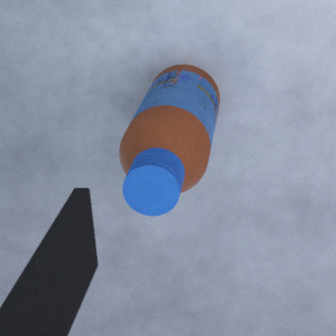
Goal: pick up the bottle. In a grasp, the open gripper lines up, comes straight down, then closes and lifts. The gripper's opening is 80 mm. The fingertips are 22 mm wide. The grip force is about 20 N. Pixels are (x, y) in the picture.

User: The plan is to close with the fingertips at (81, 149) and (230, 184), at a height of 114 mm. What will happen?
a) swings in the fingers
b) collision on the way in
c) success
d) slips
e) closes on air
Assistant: c
